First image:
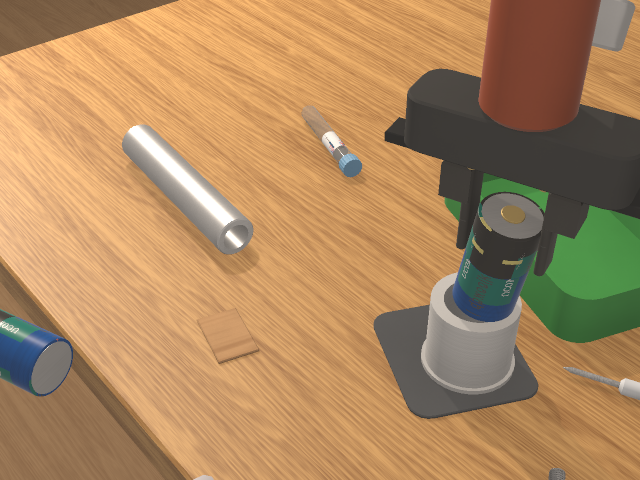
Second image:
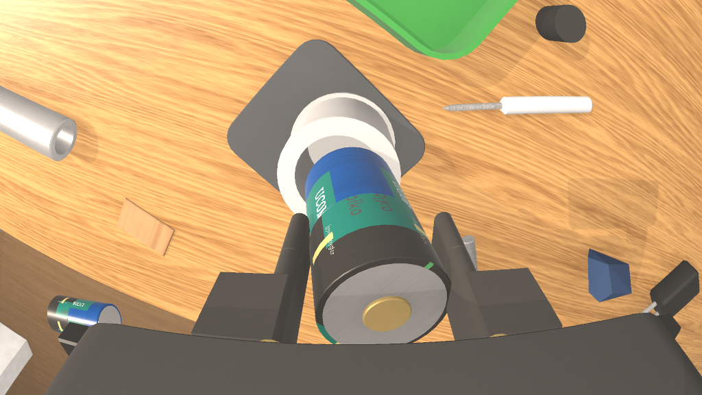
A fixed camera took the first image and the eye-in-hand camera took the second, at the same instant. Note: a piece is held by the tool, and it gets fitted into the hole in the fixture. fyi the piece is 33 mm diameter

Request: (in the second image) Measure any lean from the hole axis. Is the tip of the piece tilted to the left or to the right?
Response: The tip is tilted to the left.
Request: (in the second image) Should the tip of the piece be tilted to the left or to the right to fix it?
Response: The tip should be tilted to the right.
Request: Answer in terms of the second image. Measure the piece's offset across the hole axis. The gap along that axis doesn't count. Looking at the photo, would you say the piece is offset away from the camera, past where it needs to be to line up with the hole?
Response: Yes
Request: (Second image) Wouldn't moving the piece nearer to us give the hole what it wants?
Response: Yes
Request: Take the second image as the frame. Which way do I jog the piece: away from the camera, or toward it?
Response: toward
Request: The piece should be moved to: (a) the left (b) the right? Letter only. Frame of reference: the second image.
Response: a
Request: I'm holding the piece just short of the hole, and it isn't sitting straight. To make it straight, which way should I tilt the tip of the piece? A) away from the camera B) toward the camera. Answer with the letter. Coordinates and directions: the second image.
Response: A
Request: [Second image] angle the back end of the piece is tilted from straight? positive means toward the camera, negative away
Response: -4°
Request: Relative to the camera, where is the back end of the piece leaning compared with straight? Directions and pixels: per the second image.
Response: Away from the camera
